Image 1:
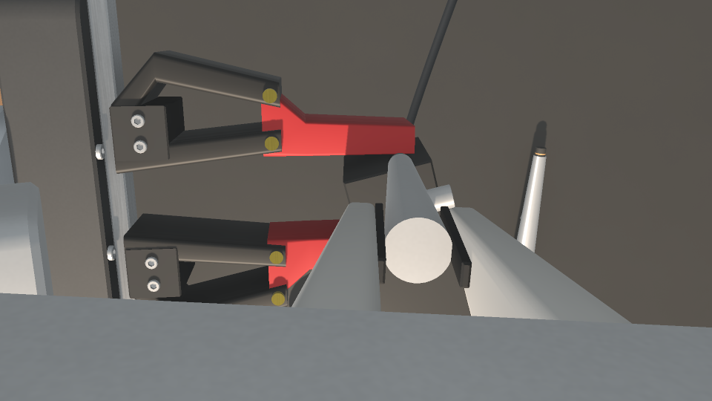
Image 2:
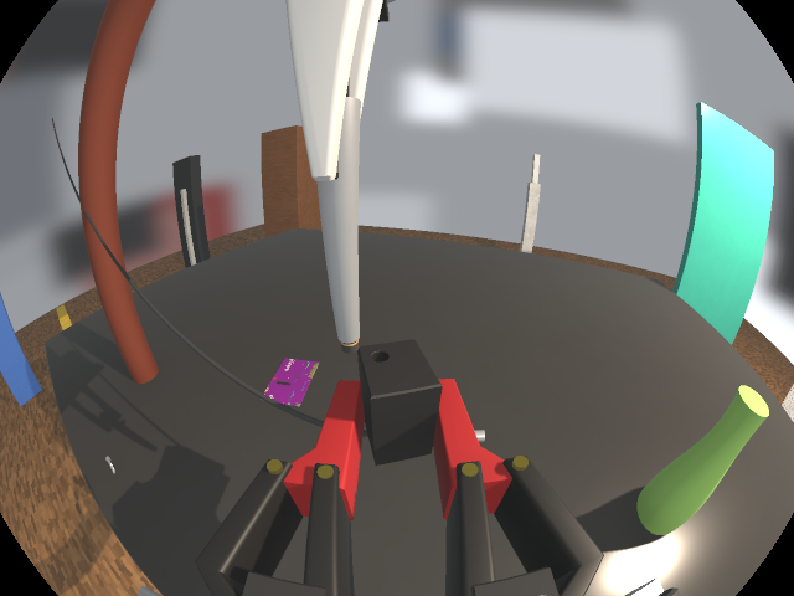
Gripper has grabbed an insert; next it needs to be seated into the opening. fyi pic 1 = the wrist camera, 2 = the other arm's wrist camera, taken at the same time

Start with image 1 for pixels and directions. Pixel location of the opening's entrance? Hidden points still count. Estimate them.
(410, 188)

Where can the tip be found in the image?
(399, 162)

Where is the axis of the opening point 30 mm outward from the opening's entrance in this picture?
(421, 218)

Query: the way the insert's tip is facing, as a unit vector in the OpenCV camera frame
[0.02, -0.27, 0.96]

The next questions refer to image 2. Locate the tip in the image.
(350, 348)

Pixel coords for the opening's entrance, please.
(379, 356)

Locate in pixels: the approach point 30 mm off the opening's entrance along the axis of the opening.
(378, 278)

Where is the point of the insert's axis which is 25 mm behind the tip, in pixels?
(343, 280)

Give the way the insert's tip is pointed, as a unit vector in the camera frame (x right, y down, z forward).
[0.00, 0.89, 0.45]

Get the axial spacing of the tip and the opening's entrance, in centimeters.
0.62

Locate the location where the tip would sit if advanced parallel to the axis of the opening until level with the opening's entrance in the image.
(351, 362)

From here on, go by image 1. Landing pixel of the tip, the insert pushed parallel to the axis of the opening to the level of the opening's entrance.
(398, 158)

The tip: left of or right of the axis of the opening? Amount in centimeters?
0.40 cm left

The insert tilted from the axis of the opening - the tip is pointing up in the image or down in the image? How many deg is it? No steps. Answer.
0°

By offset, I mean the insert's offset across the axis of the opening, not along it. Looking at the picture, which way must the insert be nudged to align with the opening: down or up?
Down

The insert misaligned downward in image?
No

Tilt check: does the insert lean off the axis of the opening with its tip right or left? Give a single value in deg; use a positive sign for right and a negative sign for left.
+2

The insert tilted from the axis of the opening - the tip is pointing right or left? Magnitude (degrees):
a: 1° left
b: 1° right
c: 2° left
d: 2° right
d

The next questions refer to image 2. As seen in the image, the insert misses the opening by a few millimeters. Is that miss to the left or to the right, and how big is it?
To the left, 10.3 mm
